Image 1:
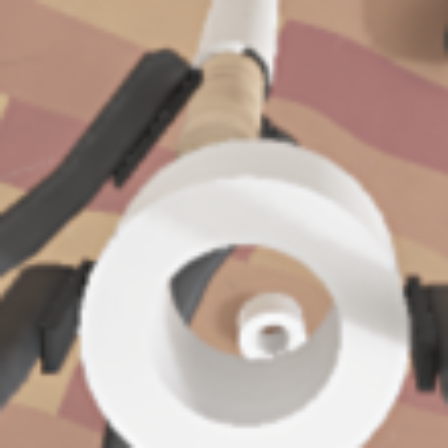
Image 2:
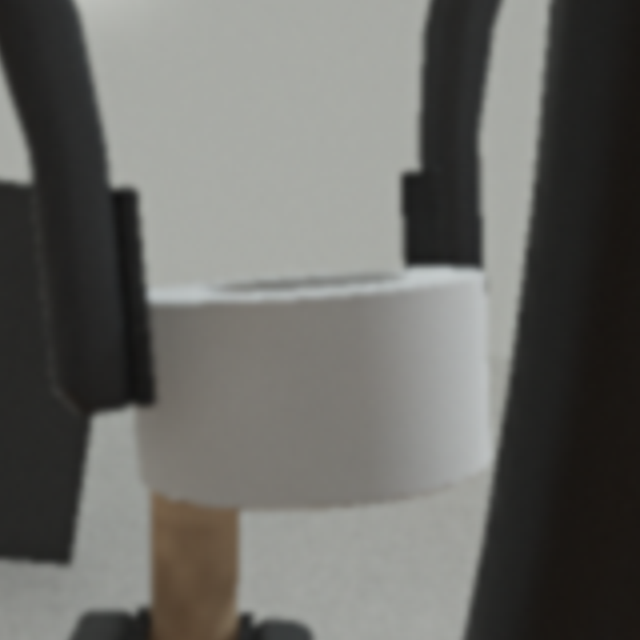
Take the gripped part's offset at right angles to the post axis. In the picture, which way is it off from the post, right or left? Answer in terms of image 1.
right

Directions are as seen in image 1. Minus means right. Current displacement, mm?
-5.0 mm

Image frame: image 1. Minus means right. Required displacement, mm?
5.0 mm

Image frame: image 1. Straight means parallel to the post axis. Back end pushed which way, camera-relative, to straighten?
Away from the camera.

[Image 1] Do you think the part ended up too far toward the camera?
No

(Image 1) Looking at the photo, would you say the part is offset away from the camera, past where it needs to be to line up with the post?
Yes

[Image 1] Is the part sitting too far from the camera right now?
Yes
